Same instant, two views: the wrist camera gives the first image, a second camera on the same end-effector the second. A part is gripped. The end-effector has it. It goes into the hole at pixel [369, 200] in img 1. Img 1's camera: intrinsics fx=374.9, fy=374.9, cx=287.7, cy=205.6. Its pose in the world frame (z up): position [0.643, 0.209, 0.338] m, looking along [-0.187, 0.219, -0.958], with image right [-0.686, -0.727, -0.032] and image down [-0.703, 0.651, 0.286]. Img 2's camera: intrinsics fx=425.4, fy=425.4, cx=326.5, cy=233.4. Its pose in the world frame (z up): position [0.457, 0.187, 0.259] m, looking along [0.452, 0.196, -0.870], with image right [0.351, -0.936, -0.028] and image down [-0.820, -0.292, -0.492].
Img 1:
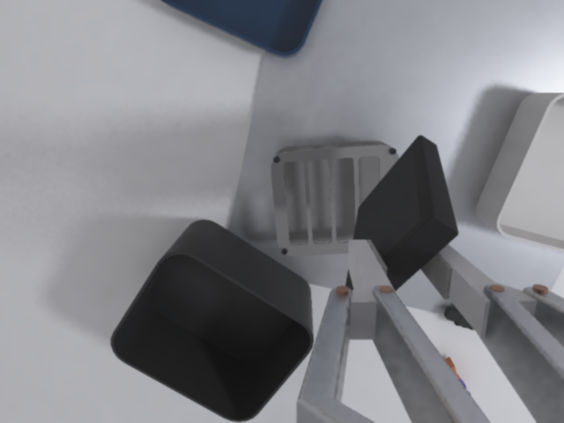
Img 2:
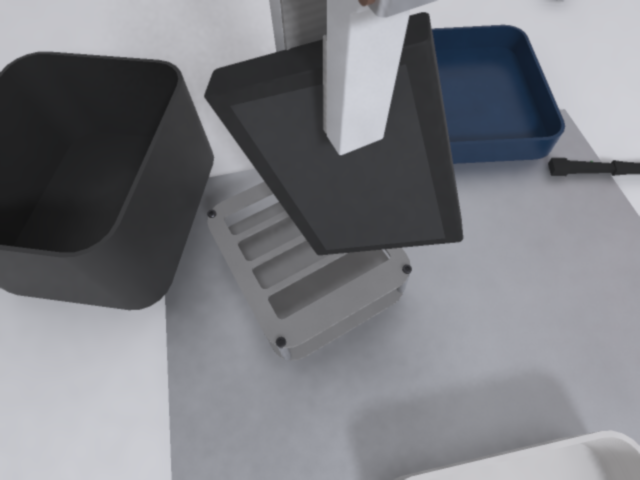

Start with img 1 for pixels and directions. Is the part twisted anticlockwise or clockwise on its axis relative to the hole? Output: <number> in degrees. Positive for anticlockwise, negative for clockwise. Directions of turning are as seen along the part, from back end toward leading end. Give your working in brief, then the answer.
Across its leading end, its midline runs from (386, 174) to (402, 184)
Matched to the hole, that would run from (384, 179) to (405, 179)
So it's rolled about 35° clockwise
So: -35
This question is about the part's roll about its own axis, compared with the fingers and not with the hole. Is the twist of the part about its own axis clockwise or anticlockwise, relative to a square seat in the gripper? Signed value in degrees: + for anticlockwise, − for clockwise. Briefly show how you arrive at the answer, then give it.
Across its leading end, its midline runs from (386, 174) to (402, 184)
Square in the fingers, that would run from (384, 178) to (405, 180)
So it's rolled about 29° clockwise
So: -29
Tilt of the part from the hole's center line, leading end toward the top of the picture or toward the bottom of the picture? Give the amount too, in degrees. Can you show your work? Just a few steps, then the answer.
Leading end at (394, 179)
50 mm back along its center line: (394, 217)
If it were straight, that would be at (416, 198)
The difference has a component of 20.3 px toward the bottom of the picture
At about 1.68 px/mm, that's 20.3 / 1.68 = 12.1 mm
Its back end leans asin(12.1 / 50) = 14° that way, so its leading end points toward the top of the picture
So: Up, 14 degrees
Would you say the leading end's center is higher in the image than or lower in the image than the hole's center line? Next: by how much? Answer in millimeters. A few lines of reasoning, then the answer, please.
Leading end at (394, 179), hole at (369, 200)
Gap along the axis ≈ 38.9 mm
Pushed straight in, it lands at (383, 168)
Its miss has a component of 31.5 px toward the top of the picture
Scale that way ≈ 1.22 px/mm
Offset = 31.5 / 1.22 = 25.8 mm
So: Higher, 25.8 mm
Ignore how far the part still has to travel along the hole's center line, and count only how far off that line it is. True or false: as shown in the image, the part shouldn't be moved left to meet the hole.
False
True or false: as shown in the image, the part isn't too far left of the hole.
True
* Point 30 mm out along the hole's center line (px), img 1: (376, 211)
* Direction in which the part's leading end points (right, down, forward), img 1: [0.24, -0.50, 0.83]
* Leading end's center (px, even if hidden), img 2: (385, 236)
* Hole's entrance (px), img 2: (330, 276)
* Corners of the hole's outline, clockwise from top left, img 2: (265, 296), (376, 236), (392, 257), (279, 321)
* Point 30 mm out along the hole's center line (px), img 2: (329, 251)
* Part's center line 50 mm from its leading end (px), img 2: (356, 167)
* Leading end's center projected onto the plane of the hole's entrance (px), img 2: (379, 270)
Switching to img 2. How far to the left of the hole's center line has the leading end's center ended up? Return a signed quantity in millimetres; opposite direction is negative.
-26.8
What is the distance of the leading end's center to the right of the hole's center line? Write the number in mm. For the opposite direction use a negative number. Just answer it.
26.8
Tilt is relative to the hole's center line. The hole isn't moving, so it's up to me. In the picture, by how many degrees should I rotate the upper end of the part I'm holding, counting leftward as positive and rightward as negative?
-18°
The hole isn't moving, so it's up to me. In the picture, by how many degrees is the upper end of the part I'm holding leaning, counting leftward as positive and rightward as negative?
18°
